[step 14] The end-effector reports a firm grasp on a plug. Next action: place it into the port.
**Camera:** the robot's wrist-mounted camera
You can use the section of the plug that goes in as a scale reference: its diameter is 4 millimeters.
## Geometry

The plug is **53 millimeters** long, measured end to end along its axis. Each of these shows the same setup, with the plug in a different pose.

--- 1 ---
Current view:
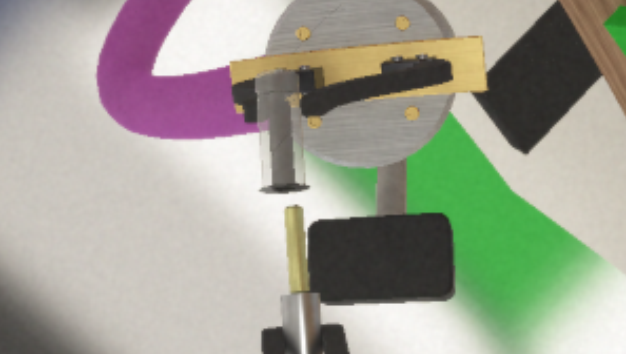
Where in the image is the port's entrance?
(284, 188)
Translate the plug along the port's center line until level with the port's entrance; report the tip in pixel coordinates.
(292, 190)

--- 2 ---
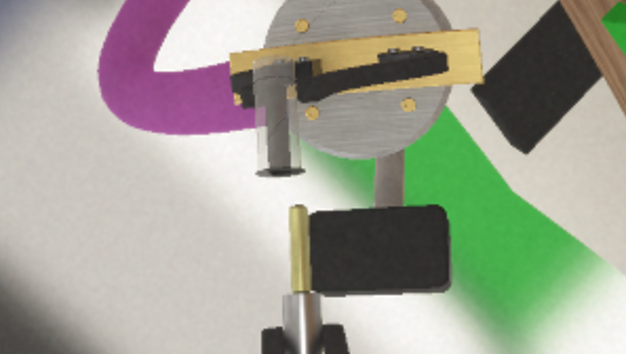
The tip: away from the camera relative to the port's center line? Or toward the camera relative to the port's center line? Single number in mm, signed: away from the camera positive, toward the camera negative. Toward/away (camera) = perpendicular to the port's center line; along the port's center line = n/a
0
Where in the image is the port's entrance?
(280, 172)
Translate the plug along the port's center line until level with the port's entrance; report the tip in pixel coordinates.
(296, 171)

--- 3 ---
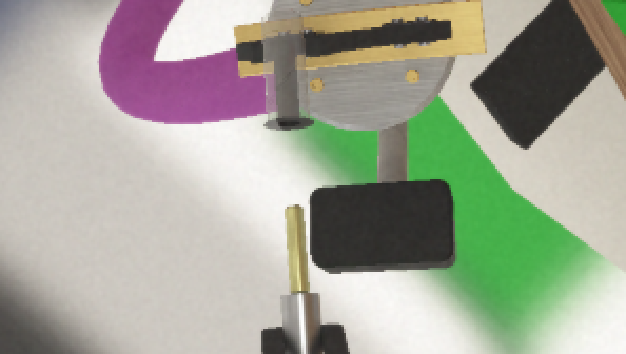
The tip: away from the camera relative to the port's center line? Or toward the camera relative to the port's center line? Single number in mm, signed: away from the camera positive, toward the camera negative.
0
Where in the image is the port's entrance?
(289, 123)
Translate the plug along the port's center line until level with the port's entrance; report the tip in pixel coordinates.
(288, 123)

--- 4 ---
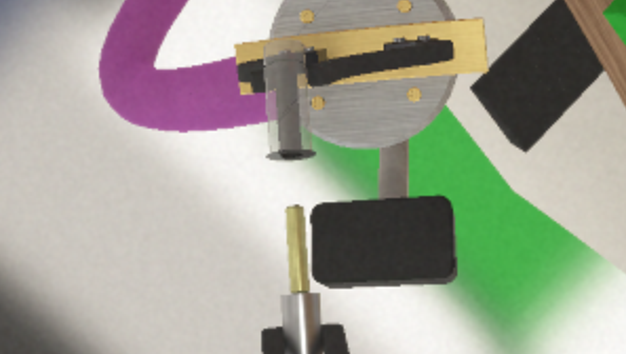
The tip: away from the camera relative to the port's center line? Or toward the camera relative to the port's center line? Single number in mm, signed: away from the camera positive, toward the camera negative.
0
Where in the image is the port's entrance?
(291, 155)
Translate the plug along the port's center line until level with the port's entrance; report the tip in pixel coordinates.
(291, 155)

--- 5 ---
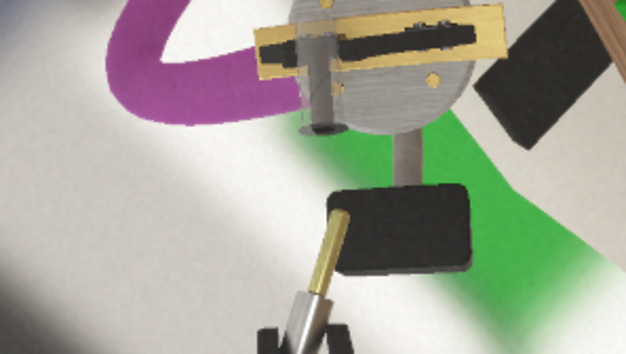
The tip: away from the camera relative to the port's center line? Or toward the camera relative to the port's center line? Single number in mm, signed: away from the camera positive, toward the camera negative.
2
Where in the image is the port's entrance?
(323, 129)
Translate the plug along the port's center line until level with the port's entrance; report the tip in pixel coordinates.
(335, 130)

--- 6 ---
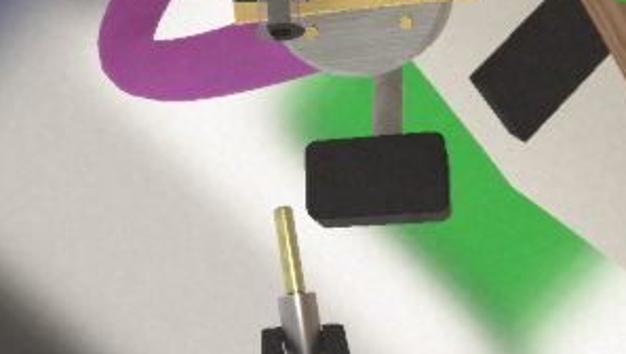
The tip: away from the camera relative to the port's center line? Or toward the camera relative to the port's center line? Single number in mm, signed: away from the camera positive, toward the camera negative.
2
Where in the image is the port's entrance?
(280, 32)
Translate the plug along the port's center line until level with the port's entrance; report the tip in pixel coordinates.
(271, 35)

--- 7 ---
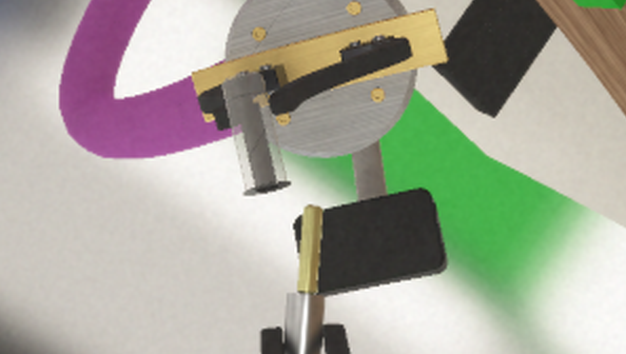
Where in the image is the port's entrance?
(267, 188)
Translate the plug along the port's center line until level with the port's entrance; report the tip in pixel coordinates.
(307, 179)

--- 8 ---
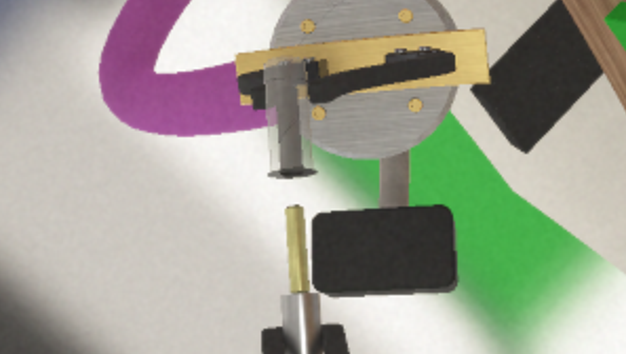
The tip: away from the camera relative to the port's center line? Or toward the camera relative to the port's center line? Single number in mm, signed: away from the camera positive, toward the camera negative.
0
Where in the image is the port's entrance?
(292, 173)
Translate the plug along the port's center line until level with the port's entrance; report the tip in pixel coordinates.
(292, 173)
